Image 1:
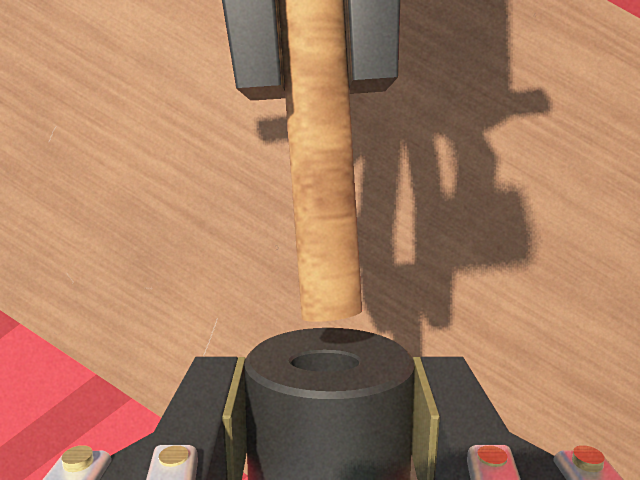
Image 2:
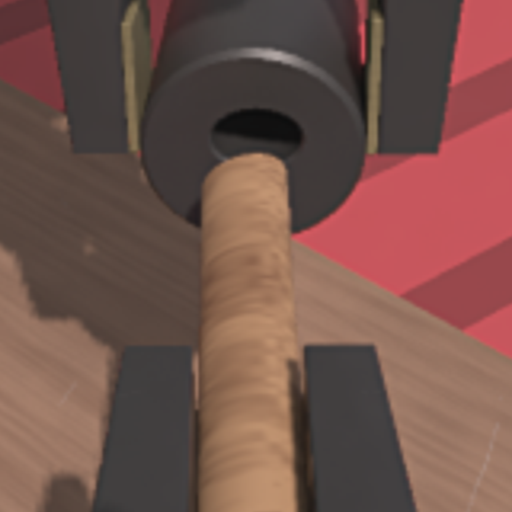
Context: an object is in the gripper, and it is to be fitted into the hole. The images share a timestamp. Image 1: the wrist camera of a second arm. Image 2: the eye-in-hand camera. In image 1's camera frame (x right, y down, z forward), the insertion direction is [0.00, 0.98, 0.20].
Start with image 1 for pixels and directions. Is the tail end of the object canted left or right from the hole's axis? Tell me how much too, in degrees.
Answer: 4° left
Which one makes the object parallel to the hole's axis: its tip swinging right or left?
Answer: left
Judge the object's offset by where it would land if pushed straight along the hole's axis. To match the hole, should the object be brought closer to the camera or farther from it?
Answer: Closer
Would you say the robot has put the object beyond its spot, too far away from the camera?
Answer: Yes
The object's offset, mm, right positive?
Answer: 1.5 mm
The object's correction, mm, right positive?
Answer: -1.5 mm
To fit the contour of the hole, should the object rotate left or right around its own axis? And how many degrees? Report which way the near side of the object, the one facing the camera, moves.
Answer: 28° left
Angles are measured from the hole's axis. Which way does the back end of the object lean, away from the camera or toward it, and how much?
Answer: Away from the camera, 4 degrees.
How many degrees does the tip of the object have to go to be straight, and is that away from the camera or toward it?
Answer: 4°, away from the camera
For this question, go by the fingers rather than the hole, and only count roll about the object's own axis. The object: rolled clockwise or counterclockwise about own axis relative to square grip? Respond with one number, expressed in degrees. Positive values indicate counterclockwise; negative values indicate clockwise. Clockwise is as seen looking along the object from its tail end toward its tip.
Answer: +28
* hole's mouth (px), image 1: (325, 360)
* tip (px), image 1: (332, 314)
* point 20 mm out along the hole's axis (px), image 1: (325, 268)
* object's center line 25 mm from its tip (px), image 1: (324, 196)
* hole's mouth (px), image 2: (256, 139)
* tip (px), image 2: (243, 182)
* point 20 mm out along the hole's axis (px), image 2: (249, 211)
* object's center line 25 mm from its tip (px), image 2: (246, 293)
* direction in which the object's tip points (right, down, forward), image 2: [0.08, -0.64, 0.77]
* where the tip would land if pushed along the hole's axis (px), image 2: (246, 149)
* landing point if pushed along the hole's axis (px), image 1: (332, 356)
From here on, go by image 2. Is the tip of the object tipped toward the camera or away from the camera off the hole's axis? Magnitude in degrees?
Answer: 4° toward
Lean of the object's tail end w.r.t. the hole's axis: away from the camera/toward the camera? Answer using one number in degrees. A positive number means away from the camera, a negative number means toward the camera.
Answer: +4
